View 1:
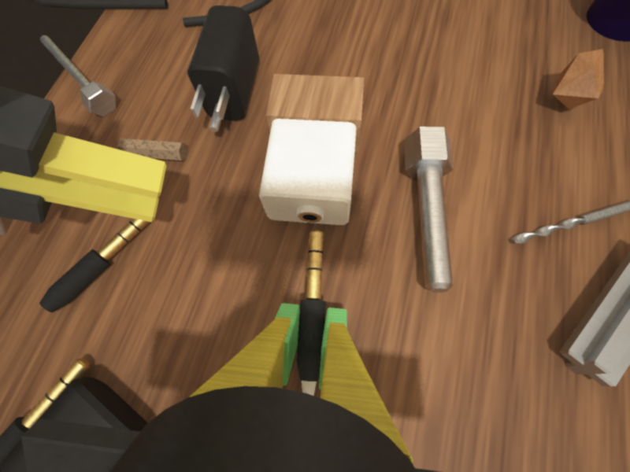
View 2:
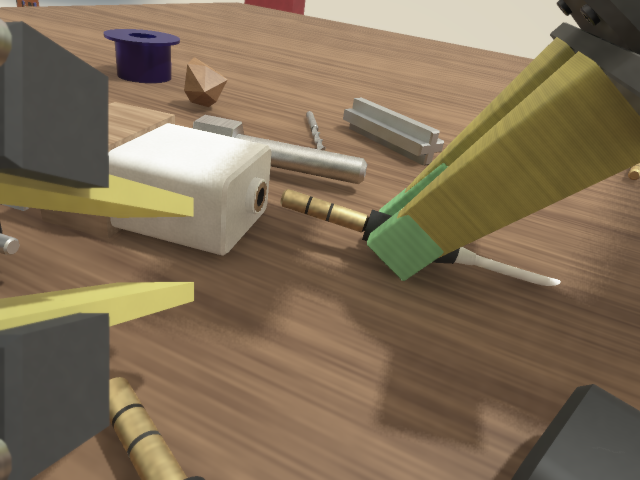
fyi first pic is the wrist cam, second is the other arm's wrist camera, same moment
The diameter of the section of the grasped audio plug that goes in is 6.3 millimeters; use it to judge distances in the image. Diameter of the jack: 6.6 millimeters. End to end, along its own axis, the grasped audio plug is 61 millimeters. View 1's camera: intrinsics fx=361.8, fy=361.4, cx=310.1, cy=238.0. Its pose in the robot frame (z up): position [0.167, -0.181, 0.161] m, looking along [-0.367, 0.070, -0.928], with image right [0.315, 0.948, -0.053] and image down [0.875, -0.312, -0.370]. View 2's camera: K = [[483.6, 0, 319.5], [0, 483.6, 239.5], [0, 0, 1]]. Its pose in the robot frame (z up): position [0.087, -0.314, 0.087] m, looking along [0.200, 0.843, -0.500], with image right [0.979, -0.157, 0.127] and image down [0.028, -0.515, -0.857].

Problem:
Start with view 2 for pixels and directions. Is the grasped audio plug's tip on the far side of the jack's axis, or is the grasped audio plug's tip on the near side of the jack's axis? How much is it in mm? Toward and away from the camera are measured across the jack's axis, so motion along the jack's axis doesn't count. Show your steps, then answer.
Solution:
View 2: tip at (282, 196), jack at (260, 197)
View 1: tip at (316, 231), jack at (309, 217)
Let g be the gap along the axis, d the offset away from view 2's camera, and s the offset downward in view 2
s ≈ -1.8 mm
In view 2 it looks 7.2 mm out along the axis: 0.95 g + 0.3 d = 7.2
In view 1 it looks 3.6 mm across the axis (right is positive): 0.93 d - 0.36 s = 3.6
Solving: g = 6.6 mm, d = 3.2 mm
So: Far side, 3.2 mm
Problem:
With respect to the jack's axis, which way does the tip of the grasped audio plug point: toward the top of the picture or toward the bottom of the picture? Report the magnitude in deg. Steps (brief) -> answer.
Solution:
Tip at (282, 196)
50 mm back along its center line: (424, 243)
If it were straight, that would be at (429, 231)
The difference has a component of 12.5 px toward the bottom of the picture
At about 3.06 px/mm, that's 12.5 / 3.06 = 4.1 mm
Its tail end leans asin(4.1 / 50) = 5° that way, so its tip points toward the top of the picture
So: Up, 5 deg
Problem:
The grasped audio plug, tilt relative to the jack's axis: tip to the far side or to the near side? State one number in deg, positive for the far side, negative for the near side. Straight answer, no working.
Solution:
-5
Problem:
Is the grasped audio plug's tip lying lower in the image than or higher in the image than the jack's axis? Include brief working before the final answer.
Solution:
Tip at (282, 196), jack at (260, 197)
Gap along the axis ≈ 6.5 mm
Pushed straight in, it lands at (264, 192)
Its miss has a component of 5.3 px toward the top of the picture
Scale that way ≈ 2.96 px/mm
Offset = 5.3 / 2.96 = 1.8 mm
So: Higher
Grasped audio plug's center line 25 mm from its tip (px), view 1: (313, 288)
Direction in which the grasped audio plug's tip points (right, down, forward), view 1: [0.05, -0.96, 0.26]
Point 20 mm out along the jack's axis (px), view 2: (317, 210)
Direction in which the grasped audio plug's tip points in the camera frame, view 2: [-0.95, -0.31, 0.07]
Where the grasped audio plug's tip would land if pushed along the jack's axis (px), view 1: (318, 218)
